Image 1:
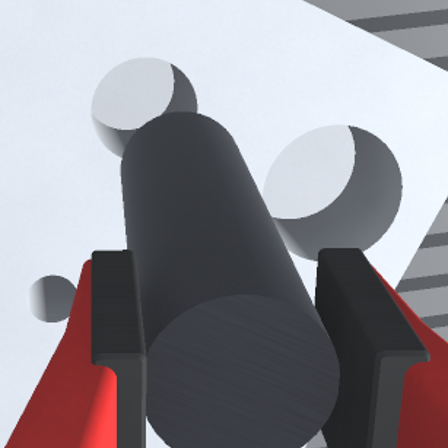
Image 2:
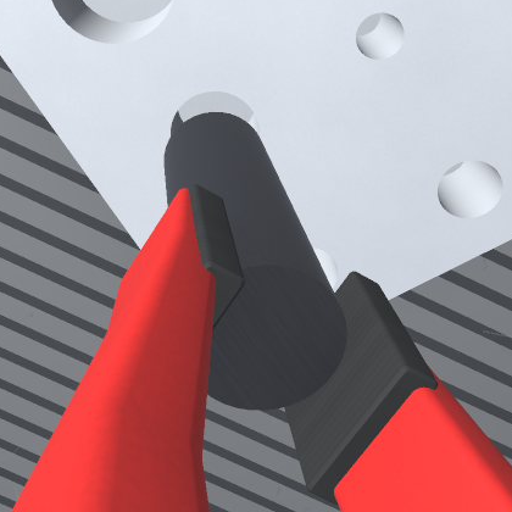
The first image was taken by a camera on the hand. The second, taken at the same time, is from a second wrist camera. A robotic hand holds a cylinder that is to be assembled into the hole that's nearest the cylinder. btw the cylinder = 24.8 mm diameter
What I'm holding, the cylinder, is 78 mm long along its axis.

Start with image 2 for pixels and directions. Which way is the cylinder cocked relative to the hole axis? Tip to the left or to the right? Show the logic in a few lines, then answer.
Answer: Tip at [214, 160]
50 mm back along its center line: [239, 254]
If it were straight, that would be at [211, 256]
The difference has a component of 28.8 px to the right
At about 5.5 px/mm, that's 28.8 / 5.5 = 5.2 mm
Its back end leans asin(5.2 / 50) = 6° that way, so its tip points to the left
Final answer: left
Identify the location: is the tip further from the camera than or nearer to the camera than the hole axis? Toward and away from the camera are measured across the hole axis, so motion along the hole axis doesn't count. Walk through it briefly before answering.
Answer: Image 2: tip at [214, 160], hole at [214, 134]
Image 1: tip at [180, 169], hole at [144, 110]
Let g be the gap along the axis, d the offset away from image 2's camera, and s the offset to the right in image 2
s ≈ 0.1 mm
In image 2 it looks 6.4 mm out along the axis: 0.32 g + 0.95 d = 6.4
In image 1 it looks 14.2 mm out along the axis: 0.26 g - 0.97 d - 0.03 s = 14.2
Solving: g = 35.3 mm, d = -5.2 mm
Final answer: nearer
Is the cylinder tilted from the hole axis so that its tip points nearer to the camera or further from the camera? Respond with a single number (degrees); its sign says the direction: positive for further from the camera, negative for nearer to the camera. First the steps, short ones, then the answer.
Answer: Tip at [214, 160]
50 mm back along its center line: [239, 254]
If it were straight, that would be at [211, 256]
The difference has a component of 2.9 px nearer to the camera
At about 4.9 px/mm, that's 2.9 / 4.9 = 0.6 mm
Its back end leans asin(0.6 / 50) = 1° that way, so its tip points further from the camera
Final answer: 1
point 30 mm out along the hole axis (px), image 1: [164, 141]
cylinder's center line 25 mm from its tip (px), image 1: [194, 217]
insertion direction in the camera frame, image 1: [-0.10, -0.25, 0.96]
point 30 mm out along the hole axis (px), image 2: [213, 171]
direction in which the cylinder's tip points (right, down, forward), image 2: [-0.01, -0.31, 0.95]
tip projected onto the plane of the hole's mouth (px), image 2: [215, 117]
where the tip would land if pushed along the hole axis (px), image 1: [154, 128]
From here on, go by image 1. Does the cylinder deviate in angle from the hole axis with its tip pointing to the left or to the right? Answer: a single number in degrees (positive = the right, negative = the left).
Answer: 5
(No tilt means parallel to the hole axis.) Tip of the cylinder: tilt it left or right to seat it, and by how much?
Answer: Left by 5°
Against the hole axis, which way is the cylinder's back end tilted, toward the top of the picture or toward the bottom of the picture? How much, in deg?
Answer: 4° down
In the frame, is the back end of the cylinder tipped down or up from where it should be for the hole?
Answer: down
